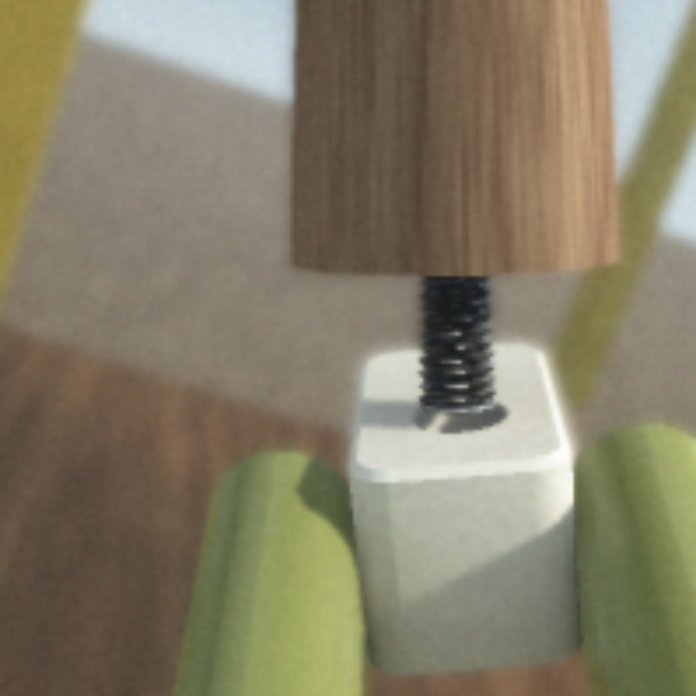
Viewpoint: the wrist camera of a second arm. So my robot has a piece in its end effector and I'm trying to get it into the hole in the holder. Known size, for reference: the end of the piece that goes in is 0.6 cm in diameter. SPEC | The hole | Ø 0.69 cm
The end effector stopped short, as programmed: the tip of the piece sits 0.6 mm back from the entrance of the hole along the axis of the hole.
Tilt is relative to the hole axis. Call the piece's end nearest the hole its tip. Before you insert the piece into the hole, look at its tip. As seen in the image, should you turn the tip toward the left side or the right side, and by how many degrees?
The right side, 3.0 degrees
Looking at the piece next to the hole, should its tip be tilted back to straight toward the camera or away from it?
Its tip should be tilted back away from the camera.
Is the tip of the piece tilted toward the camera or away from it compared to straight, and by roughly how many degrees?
Toward the camera, 9.4°
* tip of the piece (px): (458,407)
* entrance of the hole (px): (459,415)
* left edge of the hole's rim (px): (413,418)
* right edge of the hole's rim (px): (505,411)
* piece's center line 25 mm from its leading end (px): (452,70)
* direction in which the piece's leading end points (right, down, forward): [0.01, 1.00, 0.07]
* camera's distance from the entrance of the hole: 11.0 cm
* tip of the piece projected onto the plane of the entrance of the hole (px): (458,414)
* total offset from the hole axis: 0 mm
